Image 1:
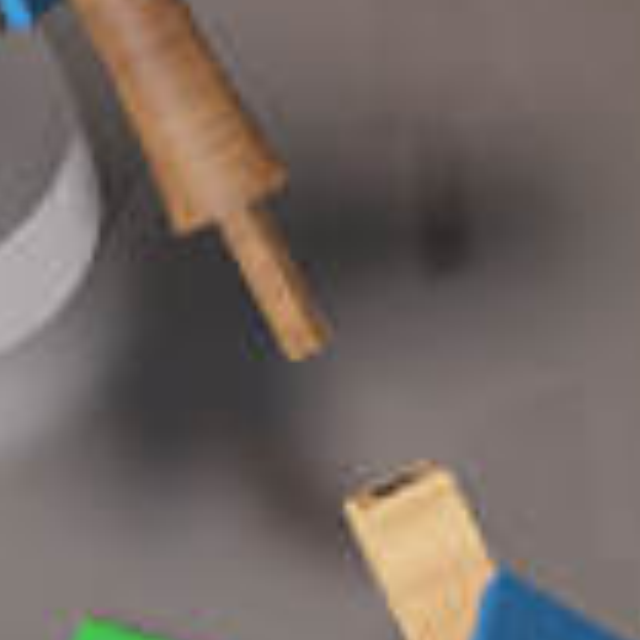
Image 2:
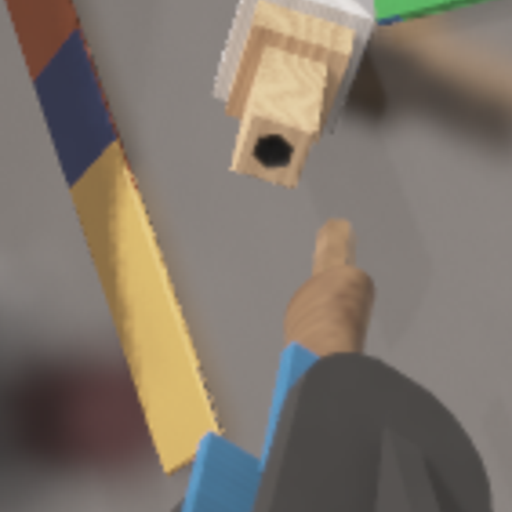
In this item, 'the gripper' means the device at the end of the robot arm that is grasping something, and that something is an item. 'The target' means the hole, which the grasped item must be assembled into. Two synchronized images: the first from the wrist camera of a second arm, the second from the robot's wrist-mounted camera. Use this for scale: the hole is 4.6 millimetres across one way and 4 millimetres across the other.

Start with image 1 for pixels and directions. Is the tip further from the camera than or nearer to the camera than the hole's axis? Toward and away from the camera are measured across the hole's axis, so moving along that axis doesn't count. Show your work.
Image 1: tip at (311, 349), hole at (394, 485)
Image 2: tip at (337, 233), hole at (273, 151)
Let g be the gap along the axis, d the offset away from image 1's camera, and s the offset to the right in image 1
s ≈ -1.4 mm
In image 1 it looks 13.1 mm out along the axis: 0.98 g + 0.22 d = 13.1
In image 2 it looks 7.9 mm across the axis (right is positive): 0.96 d - 0.27 s = 7.9
Solving: g = 11.6 mm, d = 7.8 mm
Final answer: Further
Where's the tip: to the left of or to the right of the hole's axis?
Left
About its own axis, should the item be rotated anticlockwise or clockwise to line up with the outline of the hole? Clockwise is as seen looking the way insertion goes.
Anticlockwise
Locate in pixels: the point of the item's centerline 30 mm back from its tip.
(139, 22)
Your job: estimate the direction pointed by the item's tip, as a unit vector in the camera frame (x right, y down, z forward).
[0.43, 0.87, 0.24]
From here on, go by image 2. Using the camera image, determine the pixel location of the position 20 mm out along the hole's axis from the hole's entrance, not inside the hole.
(251, 258)
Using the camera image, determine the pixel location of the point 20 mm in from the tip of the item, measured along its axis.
(325, 348)
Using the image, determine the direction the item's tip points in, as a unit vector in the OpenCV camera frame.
[0.08, -0.57, 0.81]
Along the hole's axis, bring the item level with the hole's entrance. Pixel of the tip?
(345, 172)
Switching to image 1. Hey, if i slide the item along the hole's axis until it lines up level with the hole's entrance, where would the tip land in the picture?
(370, 474)
